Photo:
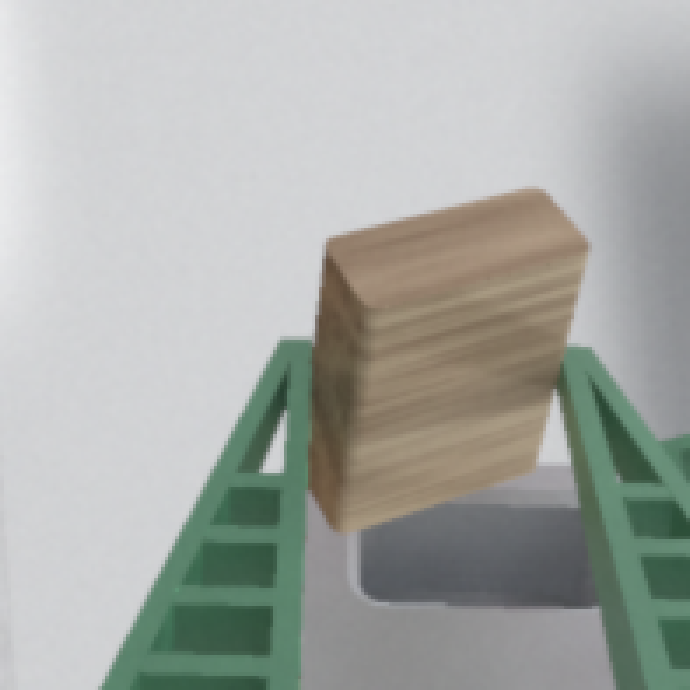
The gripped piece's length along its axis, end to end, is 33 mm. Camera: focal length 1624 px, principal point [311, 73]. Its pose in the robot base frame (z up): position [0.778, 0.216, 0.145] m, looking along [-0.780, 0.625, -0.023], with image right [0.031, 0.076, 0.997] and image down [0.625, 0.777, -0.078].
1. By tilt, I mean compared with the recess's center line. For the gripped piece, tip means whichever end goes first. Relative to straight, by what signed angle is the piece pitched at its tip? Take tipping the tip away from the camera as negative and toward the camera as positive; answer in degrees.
+3.6°
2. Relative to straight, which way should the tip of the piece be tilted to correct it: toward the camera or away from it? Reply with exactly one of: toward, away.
away
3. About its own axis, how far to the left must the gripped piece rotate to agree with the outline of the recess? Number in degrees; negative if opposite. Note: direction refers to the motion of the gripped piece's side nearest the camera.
+26.4
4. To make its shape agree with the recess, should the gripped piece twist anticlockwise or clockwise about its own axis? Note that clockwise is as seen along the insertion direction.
clockwise
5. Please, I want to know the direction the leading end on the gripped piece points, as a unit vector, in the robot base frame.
[0.05, 0.99, -0.16]
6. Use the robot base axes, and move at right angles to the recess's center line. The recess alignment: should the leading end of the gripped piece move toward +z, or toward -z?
+z
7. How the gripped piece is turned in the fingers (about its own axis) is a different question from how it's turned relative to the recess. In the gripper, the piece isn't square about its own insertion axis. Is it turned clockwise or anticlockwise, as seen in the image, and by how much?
anticlockwise, 26.5°
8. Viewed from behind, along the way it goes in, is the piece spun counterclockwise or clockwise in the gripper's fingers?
counterclockwise
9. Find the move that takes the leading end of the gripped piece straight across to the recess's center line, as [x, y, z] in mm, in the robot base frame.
[0.7, 0.7, 8.1]
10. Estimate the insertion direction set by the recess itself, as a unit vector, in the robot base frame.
[0.00, 1.00, -0.09]
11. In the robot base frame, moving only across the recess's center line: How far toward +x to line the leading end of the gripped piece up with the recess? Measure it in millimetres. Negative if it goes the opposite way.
+0.7
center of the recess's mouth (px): [482, 546]
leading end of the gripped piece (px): [418, 466]
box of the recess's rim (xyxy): [358, 493, 613, 603]
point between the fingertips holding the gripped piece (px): [434, 360]
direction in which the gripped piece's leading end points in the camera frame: [-0.09, 0.81, 0.58]
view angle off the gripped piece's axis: 41.6 degrees
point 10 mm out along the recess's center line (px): [489, 493]
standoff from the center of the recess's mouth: 14.1 mm
